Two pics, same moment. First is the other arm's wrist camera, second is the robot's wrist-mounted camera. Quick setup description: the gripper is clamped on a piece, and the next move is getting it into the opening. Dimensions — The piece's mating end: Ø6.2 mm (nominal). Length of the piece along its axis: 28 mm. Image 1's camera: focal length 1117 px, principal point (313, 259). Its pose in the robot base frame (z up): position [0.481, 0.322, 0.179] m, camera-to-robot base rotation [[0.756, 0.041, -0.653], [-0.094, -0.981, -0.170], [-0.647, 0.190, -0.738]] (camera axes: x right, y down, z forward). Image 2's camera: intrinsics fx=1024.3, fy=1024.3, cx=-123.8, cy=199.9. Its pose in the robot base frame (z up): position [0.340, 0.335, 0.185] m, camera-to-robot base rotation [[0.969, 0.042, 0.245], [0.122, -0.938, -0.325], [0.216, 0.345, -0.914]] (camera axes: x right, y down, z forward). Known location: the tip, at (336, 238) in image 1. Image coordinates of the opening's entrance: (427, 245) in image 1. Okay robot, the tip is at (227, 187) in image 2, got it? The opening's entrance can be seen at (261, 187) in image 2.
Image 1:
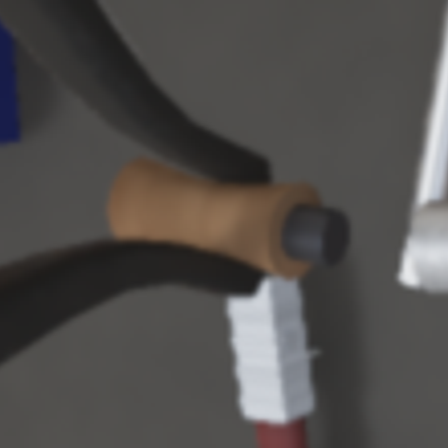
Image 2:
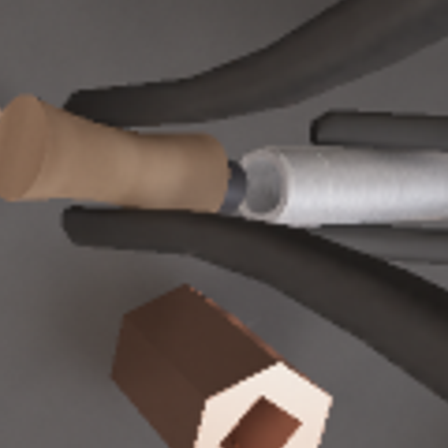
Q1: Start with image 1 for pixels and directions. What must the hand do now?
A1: Tilt the piece's back end 9° toward the bottom of the picture and 2° toward the viewer, pivoting on its tip. Shift the piece 0.07 cm toward the bottom of the picture and 0.39 cm away from the viewer. Then push it straight in.
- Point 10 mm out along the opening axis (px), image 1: (343, 245)
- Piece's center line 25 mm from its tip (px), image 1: (156, 205)
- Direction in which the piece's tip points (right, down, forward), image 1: [0.84, 0.17, -0.52]
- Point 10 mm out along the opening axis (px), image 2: (194, 188)
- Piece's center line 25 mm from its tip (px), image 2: (38, 151)
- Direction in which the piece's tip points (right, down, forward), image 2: [0.91, 0.14, 0.40]
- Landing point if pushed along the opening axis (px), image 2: (287, 186)
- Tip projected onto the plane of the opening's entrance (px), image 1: (411, 238)
